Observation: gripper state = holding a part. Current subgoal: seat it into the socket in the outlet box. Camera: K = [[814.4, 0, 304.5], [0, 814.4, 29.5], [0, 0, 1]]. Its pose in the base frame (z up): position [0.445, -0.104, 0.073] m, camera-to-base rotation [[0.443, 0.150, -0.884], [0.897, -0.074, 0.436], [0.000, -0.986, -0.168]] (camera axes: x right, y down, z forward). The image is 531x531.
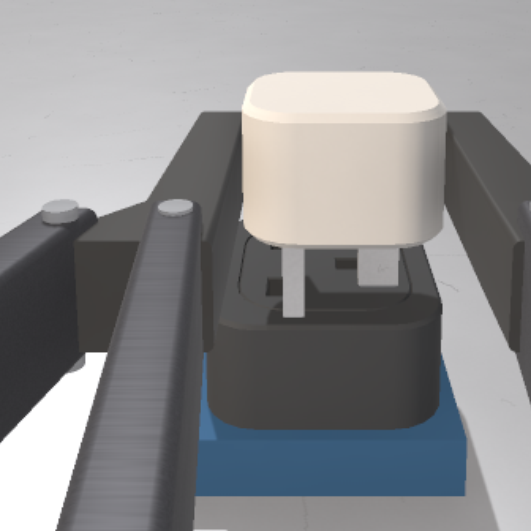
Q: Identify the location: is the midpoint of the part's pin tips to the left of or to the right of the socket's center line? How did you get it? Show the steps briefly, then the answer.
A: Bottom at (340, 283), socket at (324, 263)
Gap along the axis ≈ 3.8 mm
Pushed straight in, it lands at (340, 300)
Its miss has a component of 16.8 px to the right
Scale that way ≈ 4.64 px/mm
Offset = 16.8 / 4.64 = 3.6 mm
So: Right

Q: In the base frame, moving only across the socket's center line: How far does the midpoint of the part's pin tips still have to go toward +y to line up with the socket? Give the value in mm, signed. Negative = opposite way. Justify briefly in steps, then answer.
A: Move to the right ≈ -3.6 mm, along [0.47, 0.88, 0.00]
Move further from the camera ≈ 16.9 mm, along [-0.88, 0.47, 0.00]
y: -3.6 × 0.88 + 16.9 × 0.47 = 4.8 mm
So: 4.8

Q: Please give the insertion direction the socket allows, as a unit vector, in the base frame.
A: [0.00, 0.00, -1.00]

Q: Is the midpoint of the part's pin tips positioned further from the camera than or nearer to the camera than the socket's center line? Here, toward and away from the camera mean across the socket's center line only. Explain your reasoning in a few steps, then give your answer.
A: Bottom at (340, 283), socket at (324, 263)
Gap along the axis ≈ 3.8 mm
Pushed straight in, it lands at (340, 300)
Its miss has a component of 37.0 px nearer to the camera
Scale that way ≈ 2.18 px/mm
Offset = 37.0 / 2.18 = 17.0 mm
So: Nearer

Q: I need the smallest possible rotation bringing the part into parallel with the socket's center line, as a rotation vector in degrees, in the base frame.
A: [0, 0, 0]

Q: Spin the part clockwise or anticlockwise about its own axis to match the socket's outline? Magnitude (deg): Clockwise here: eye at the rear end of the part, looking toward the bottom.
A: 0 deg

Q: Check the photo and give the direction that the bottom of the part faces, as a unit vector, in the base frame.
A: [0.00, 0.00, -1.00]
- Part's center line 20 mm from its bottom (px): (341, 190)
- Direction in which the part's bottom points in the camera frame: [0.00, 0.99, 0.17]
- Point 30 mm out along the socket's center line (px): (324, 135)
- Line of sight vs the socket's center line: 64 deg
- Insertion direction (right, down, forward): [0.00, 0.99, 0.17]
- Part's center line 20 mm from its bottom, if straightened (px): (341, 190)
